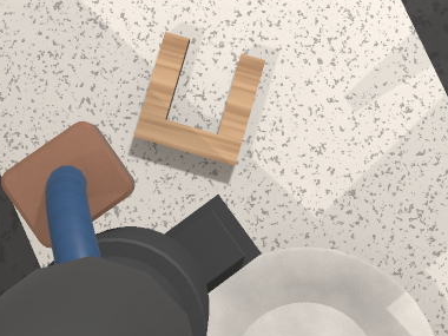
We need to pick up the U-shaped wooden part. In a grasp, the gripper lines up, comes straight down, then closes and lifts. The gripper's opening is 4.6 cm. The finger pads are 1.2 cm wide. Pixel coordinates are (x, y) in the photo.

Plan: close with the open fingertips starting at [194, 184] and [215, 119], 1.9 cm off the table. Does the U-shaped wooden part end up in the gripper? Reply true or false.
false
